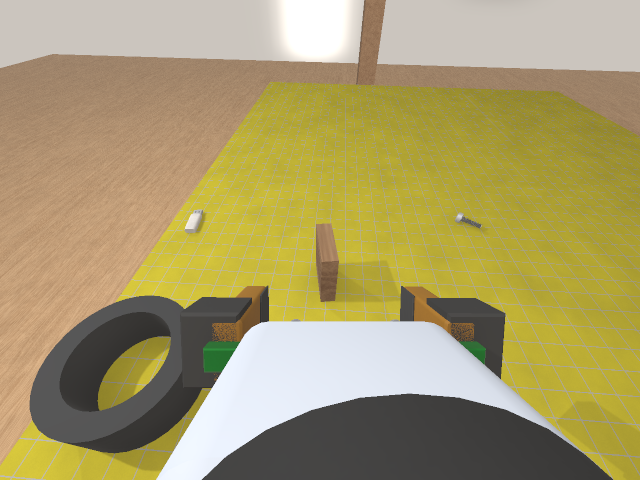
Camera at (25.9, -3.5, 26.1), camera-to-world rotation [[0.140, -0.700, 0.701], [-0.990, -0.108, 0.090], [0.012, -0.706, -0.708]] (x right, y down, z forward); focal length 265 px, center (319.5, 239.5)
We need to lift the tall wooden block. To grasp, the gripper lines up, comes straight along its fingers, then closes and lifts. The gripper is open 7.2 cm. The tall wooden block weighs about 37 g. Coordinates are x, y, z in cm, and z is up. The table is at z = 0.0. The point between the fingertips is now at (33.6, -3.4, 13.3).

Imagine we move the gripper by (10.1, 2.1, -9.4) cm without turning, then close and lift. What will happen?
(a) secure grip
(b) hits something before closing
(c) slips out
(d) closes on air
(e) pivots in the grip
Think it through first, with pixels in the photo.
Open fingertips: (286, 267) and (353, 268)
Their height above the table: 3.8 cm
Way in: clear.
The fingers overlap it by 3.4 cm from their tips.
Width at the pads: 1.7 cm
Once gripped, the pads press on it head-on.
Weight: about 37 g
Center of mass: (325, 263)
The pads can hold that.
Answer: a

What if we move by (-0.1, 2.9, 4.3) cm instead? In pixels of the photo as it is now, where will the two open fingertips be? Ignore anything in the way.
(192, 248) and (355, 249)

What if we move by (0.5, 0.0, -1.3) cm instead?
(273, 312) and (394, 312)

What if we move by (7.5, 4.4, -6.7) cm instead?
(254, 268) and (331, 268)

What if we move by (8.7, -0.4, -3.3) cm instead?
(306, 239) and (389, 240)
